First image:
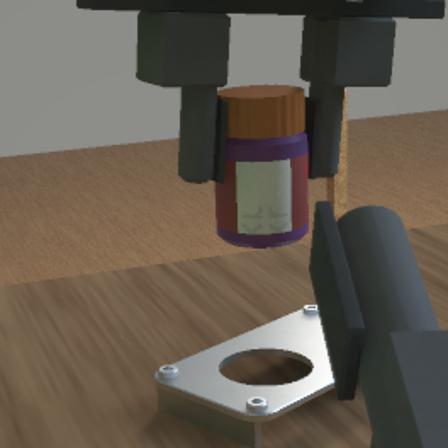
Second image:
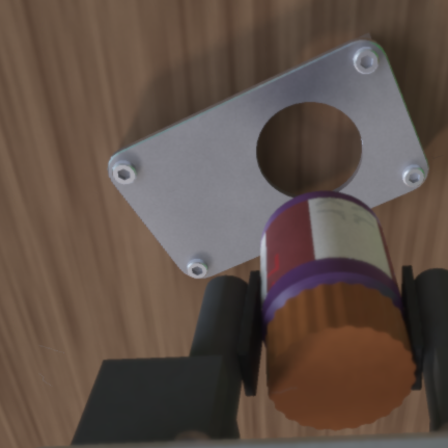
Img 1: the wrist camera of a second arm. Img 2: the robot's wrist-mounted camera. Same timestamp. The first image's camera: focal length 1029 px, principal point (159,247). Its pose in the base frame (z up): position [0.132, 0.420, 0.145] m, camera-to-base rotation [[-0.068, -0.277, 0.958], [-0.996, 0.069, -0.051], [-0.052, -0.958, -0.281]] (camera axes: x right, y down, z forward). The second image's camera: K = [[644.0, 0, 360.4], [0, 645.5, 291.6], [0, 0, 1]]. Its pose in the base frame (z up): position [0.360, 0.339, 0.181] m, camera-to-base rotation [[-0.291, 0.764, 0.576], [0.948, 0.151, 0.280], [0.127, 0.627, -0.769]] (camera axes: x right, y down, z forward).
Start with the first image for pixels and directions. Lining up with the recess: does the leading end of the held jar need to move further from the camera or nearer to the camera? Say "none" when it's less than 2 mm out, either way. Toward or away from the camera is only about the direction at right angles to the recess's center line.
none
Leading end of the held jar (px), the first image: (262,237)
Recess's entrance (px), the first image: (265,366)
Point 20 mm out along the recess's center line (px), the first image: (264,308)
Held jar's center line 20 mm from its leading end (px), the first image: (260,174)
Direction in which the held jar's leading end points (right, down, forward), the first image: [0.05, 0.96, 0.28]
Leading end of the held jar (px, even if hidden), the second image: (322,239)
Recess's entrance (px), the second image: (310,153)
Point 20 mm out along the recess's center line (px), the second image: (315,188)
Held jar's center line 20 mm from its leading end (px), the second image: (329,293)
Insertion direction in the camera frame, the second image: [-0.13, -0.63, 0.77]
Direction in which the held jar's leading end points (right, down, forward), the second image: [-0.13, -0.63, 0.77]
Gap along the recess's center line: 43.6 mm
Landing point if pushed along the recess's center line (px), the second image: (310,154)
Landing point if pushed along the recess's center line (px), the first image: (265,366)
